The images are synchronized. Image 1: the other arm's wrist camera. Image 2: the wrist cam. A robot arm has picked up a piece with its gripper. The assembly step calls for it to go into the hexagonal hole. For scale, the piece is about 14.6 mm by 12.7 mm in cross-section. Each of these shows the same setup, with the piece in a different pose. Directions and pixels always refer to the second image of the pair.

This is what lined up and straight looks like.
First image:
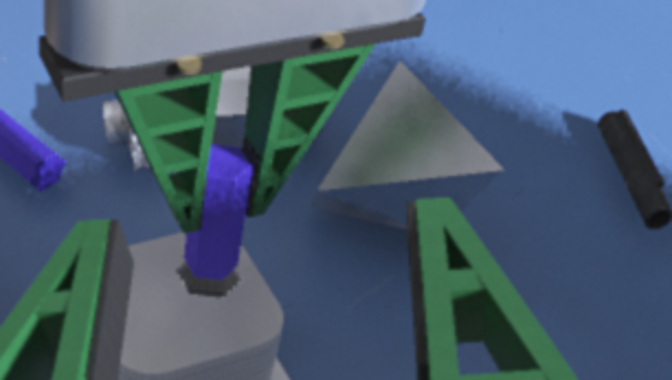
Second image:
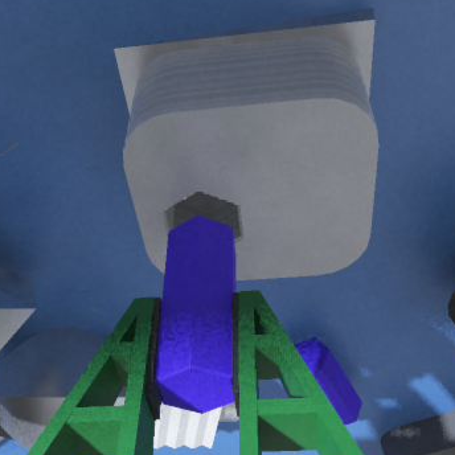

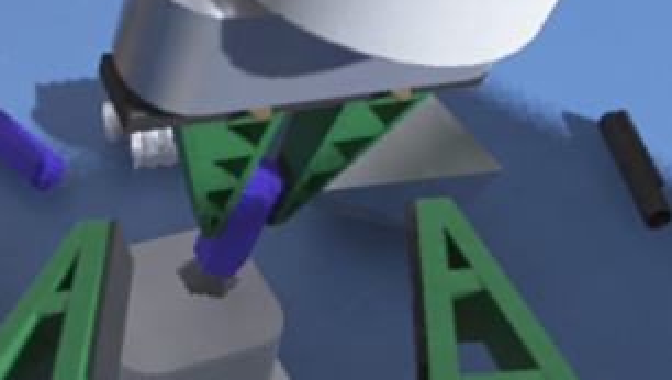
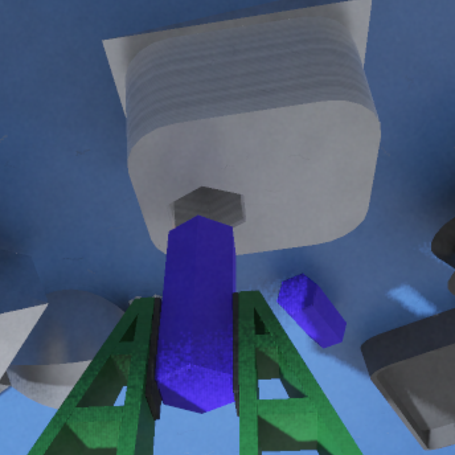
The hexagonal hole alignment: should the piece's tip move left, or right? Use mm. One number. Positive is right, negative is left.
1.5

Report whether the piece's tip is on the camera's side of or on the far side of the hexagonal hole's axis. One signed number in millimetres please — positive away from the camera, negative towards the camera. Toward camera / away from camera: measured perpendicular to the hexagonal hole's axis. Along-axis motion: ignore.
-1.5

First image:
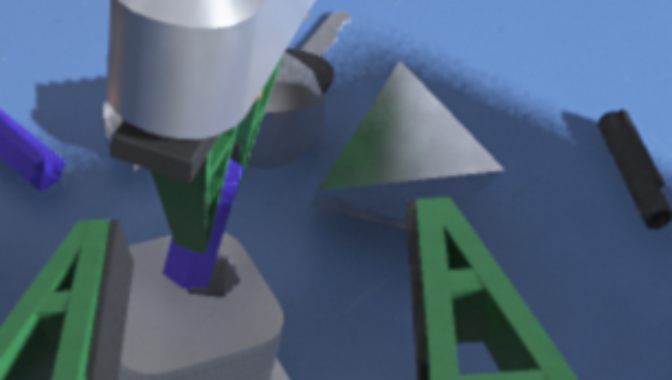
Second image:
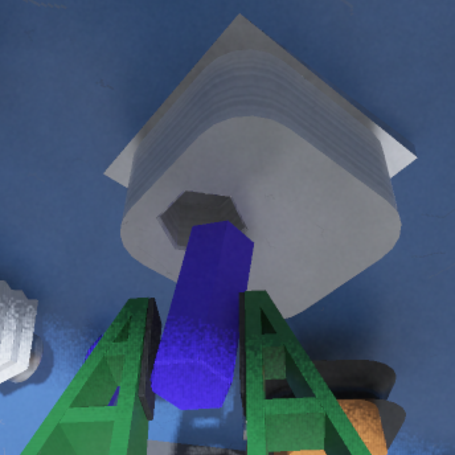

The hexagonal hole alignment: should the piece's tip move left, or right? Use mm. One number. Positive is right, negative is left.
-3.6

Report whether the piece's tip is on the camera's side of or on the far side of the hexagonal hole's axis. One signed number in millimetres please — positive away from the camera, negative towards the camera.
4.9

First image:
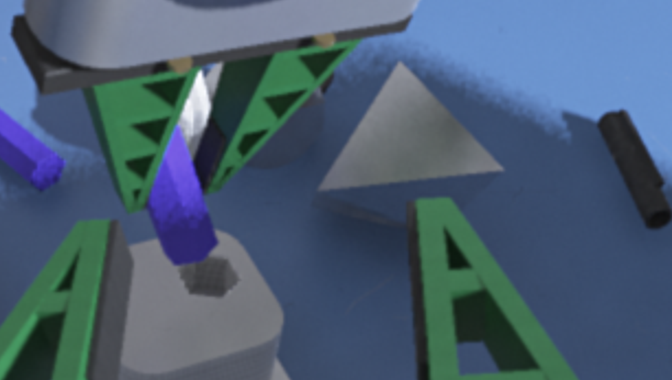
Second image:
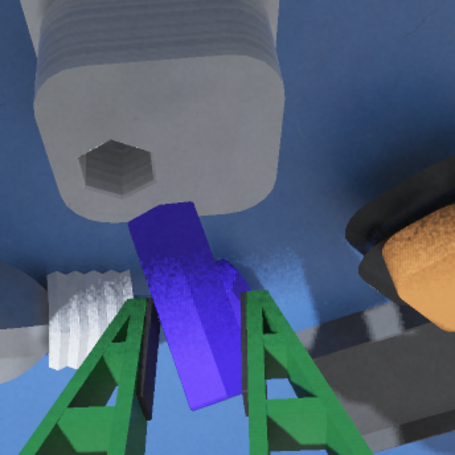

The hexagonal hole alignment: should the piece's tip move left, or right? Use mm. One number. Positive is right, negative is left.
-8.3

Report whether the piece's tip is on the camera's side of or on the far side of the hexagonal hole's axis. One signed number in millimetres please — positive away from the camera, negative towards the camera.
-6.3
